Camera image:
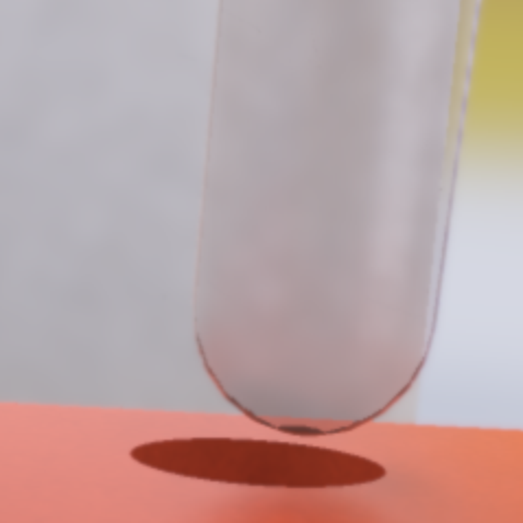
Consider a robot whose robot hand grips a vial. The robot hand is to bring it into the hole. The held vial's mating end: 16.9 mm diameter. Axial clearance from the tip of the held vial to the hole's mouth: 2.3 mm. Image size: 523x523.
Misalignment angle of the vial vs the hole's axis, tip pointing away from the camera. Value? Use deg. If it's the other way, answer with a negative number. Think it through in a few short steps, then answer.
If it were straight, the vial would be seen about 81° from end-on
It's seen about 77° from end-on
Its top leans 81 - 77 = 4° towards the camera, so its tip points away from the camera
Answer: 4

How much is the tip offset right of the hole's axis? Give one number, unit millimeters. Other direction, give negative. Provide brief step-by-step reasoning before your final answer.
Tip at (300, 430), hole at (257, 461)
Gap along the axis ≈ 2.3 mm
Pushed straight in, it lands at (297, 462)
Its miss has a component of 40.1 px right
Scale that way ≈ 14.14 px/mm
Offset = 40.1 / 14.14 = 2.8 mm
Answer: 2.8

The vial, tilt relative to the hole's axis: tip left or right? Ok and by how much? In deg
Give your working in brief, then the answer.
Tip at (300, 430)
20 mm back along its center line: (333, 136)
If it were straight, that would be at (325, 136)
The difference has a component of 7.5 px right
At about 14.98 px/mm, that's 7.5 / 14.98 = 0.5 mm
Its top leans asin(0.5 / 20) = 1° that way, so its tip points left
Answer: 1° left

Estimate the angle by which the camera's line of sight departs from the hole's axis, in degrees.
80

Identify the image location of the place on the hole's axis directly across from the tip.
(260, 429)
